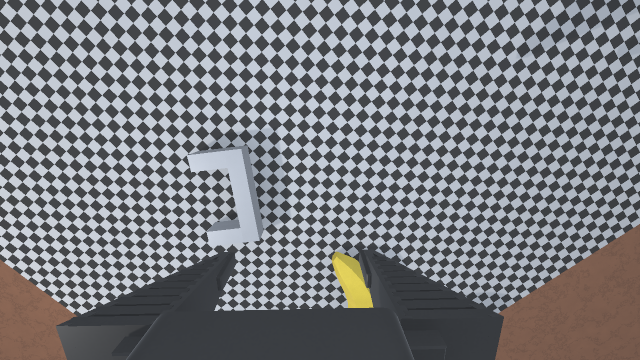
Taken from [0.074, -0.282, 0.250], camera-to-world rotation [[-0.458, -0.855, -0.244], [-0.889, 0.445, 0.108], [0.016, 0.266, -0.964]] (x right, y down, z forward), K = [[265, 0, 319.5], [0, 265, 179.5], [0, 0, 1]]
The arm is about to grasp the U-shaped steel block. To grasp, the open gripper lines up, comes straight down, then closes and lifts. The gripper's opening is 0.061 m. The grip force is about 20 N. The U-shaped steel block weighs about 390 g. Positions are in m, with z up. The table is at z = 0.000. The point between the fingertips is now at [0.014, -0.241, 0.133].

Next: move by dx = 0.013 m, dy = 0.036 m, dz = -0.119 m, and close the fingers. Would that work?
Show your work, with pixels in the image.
Open fingertips: [232, 193] and [298, 192]
Their height above the table: 0.014 m
Way in: clear.
The fingers overlap it by 0.008 m from their tips.
Width at the pads: 0.014 m
Once gripped, the pads press on it head-on.
Weight: about 390 g
Center of mass: [235, 195], 0.010 m horizontally from the middle of where it's gripped
The pads can hold that.
Answer: Yes

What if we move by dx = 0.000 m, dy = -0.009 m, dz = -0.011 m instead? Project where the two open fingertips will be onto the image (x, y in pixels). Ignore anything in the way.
[256, 239] and [371, 237]

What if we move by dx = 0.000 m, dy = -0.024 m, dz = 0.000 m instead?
[278, 237] and [403, 235]
